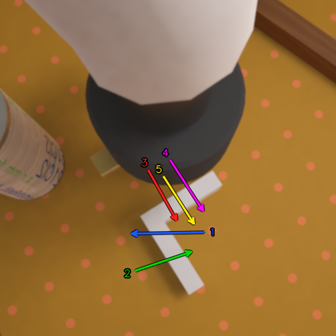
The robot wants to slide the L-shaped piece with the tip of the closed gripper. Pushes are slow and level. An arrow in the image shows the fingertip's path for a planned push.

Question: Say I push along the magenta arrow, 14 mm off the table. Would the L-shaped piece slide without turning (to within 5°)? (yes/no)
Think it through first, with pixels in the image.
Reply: The push goes from (170, 160) to (203, 210).
In the image, it goes mostly down.
The center of mass is at (179, 227).
The push's line passes right of the center of mass.
Pushing down, right of the center of mass, turns it clockwise.
Answer: no
